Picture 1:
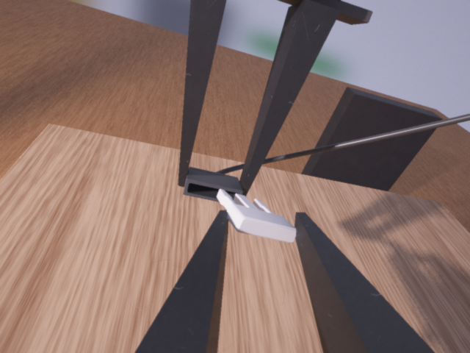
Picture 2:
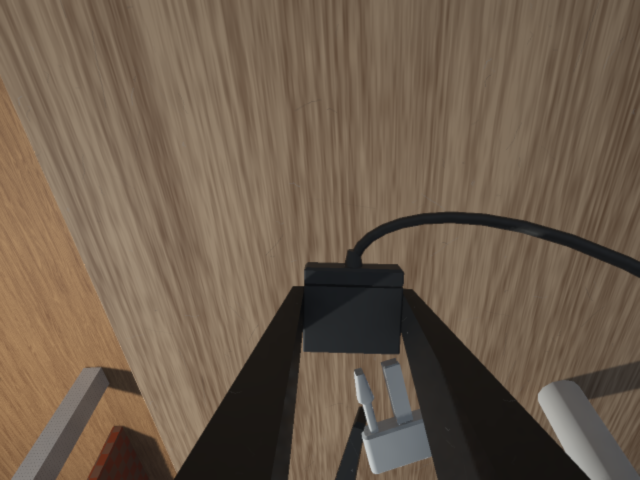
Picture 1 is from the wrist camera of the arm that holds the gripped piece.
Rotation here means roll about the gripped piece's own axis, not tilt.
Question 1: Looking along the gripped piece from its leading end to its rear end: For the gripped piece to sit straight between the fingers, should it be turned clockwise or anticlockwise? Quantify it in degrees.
clockwise, 22.8 deg
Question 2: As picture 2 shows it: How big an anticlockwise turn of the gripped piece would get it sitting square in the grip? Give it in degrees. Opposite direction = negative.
-22.8
